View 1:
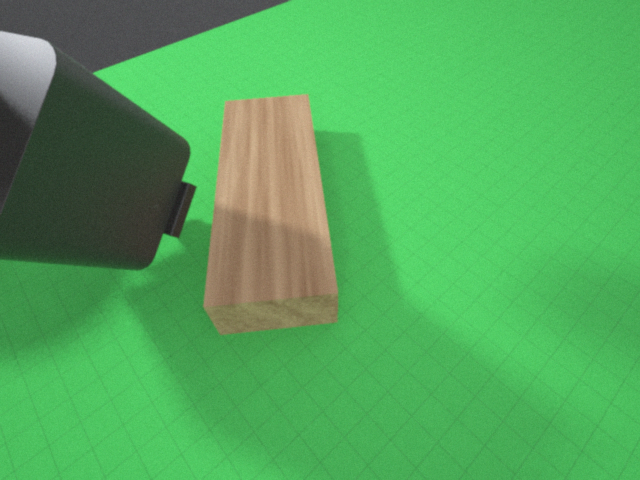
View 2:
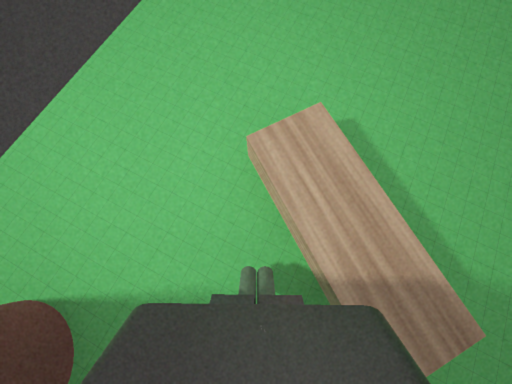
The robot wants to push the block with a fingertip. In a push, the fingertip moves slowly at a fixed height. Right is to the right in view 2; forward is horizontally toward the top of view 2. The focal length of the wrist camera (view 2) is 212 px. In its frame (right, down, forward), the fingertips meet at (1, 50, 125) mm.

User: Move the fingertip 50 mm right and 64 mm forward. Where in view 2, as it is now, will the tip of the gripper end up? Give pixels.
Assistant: (331, 173)

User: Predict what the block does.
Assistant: It slides, and turns clockwise by about 35° (seen from above).

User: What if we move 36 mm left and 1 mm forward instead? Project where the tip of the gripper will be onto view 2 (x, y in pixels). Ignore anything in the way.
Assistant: (195, 274)

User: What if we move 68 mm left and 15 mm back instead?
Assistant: (136, 304)

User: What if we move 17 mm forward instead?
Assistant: (256, 247)

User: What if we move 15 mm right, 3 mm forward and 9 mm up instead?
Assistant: (283, 272)
